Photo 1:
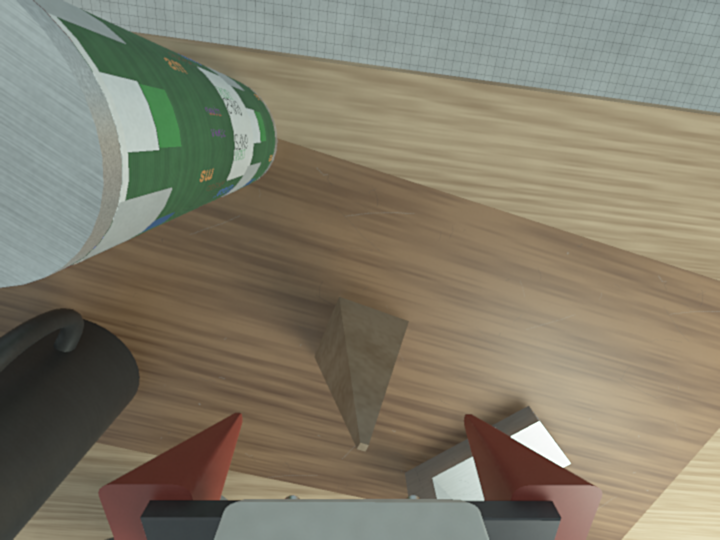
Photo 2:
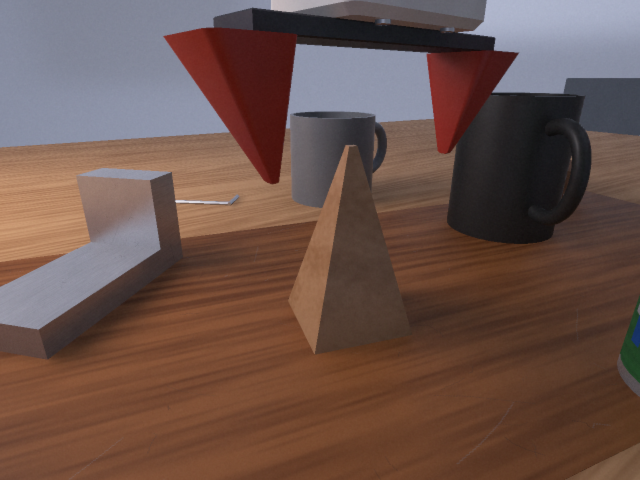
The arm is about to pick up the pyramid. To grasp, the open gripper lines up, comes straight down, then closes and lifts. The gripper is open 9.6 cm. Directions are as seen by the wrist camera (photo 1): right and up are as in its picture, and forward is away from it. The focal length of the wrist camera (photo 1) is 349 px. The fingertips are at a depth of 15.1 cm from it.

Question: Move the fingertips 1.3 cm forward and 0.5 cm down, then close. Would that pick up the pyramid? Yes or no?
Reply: Yes

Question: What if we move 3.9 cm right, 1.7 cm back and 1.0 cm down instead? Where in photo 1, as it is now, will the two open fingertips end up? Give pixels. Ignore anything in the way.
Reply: [329, 461] and [579, 461]

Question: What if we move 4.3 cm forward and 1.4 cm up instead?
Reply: [268, 359] and [441, 360]

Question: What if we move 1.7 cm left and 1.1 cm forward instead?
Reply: [214, 406] and [421, 407]

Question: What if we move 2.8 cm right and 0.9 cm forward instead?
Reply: [309, 409] and [519, 410]
